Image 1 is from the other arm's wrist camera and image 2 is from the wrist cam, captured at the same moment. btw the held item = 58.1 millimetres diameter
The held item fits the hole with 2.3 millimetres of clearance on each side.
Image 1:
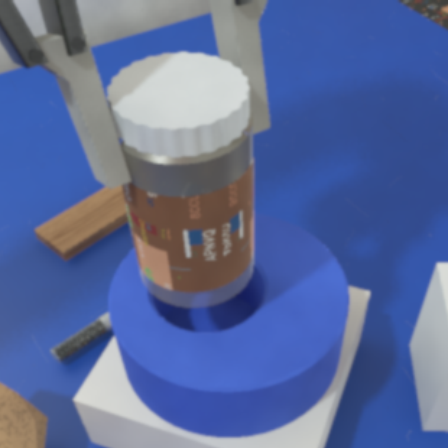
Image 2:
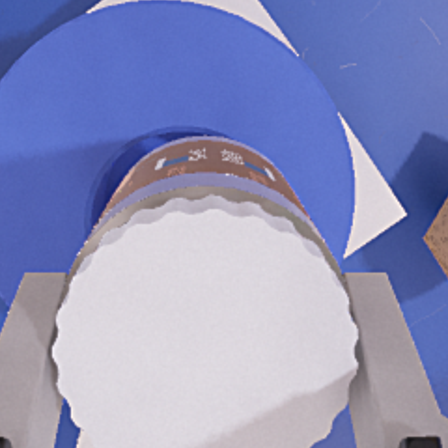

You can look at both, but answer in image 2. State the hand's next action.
Move the held item 7.0 mm left and 3.6 mm down in the image. Then guide it straight in.
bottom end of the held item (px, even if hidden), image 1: (197, 267)
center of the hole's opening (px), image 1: (207, 285)
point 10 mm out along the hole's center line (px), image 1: (206, 273)
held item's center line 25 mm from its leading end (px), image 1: (193, 231)
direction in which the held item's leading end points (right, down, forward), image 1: [0.00, 0.60, 0.80]
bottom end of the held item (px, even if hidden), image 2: (204, 230)
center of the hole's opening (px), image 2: (183, 225)
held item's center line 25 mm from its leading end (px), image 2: (204, 251)
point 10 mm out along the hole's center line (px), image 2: (182, 232)
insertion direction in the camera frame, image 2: [0.00, -0.35, 0.94]
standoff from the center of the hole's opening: 21.0 mm
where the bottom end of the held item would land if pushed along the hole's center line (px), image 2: (204, 215)
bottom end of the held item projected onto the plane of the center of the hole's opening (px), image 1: (200, 295)
